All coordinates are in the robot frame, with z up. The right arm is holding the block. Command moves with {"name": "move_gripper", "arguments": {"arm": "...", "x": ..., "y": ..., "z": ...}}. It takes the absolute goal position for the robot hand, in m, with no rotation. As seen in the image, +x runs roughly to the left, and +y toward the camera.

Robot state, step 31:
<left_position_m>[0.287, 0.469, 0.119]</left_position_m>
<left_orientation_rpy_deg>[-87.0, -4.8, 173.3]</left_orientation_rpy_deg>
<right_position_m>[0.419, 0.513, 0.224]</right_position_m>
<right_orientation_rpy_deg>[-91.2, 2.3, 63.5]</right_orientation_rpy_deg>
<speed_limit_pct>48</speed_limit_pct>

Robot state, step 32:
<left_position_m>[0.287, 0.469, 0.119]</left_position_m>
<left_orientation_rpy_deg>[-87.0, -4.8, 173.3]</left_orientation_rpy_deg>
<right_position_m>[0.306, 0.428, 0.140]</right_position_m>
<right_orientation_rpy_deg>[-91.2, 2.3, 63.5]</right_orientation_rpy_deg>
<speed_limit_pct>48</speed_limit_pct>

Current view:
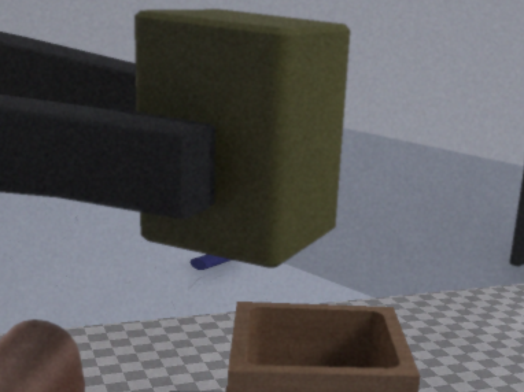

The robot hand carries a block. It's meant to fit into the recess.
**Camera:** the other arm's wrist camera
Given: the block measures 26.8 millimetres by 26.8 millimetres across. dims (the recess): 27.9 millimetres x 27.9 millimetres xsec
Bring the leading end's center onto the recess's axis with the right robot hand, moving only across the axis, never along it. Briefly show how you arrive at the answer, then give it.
Now at [0.306, 0.428, 0.140]
Move by [-0.015, -0.001, 0.000]
x: 0.306 - 0.015 = 0.291
y: 0.428 - 0.001 = 0.427
z: 0.140 + 0.000 = 0.140
Answer: {"name": "move_gripper", "arguments": {"arm": "right", "x": 0.291, "y": 0.427, "z": 0.140}}

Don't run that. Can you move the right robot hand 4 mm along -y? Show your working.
Now at [0.306, 0.428, 0.140]
Move by [0.000, -0.004, 0.000]
x: 0.306 + 0.000 = 0.306
y: 0.428 - 0.004 = 0.424
z: 0.140 + 0.000 = 0.140
Answer: {"name": "move_gripper", "arguments": {"arm": "right", "x": 0.306, "y": 0.424, "z": 0.140}}
